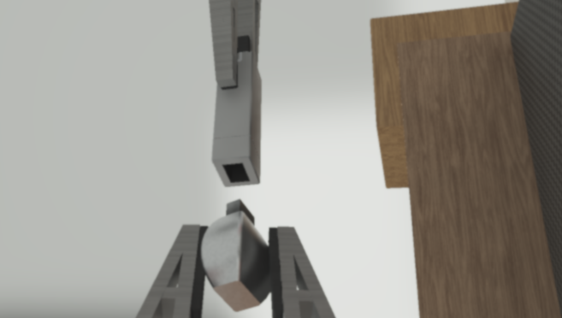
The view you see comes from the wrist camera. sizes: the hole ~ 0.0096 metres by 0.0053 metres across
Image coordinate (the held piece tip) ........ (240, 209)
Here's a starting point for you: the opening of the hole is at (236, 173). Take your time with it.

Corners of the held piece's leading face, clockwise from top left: (227, 203), (240, 198), (254, 216), (241, 220)
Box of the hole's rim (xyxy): [223, 163, 249, 182]
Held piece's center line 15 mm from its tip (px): (238, 255)
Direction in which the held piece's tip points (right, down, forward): [0.04, -0.63, 0.78]
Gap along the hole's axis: 11.3 mm
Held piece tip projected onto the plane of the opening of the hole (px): (242, 173)
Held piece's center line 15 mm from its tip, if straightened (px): (239, 262)
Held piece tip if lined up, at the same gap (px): (235, 209)

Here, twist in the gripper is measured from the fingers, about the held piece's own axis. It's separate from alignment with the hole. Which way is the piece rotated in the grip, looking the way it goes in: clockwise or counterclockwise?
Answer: counterclockwise

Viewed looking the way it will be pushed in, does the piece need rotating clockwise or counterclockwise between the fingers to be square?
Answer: clockwise

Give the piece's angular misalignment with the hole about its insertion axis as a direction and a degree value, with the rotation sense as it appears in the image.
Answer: anticlockwise 16.5 deg

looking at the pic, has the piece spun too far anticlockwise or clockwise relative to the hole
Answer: anticlockwise

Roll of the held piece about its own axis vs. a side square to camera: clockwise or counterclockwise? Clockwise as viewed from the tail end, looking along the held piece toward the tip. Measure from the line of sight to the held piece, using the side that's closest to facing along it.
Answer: Counterclockwise

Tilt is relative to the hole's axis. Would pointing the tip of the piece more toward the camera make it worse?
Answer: No

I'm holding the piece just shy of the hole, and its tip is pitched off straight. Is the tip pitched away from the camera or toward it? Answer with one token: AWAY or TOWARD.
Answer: AWAY

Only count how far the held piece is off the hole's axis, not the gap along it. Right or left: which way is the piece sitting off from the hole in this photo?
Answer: right

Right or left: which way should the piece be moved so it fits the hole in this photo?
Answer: left
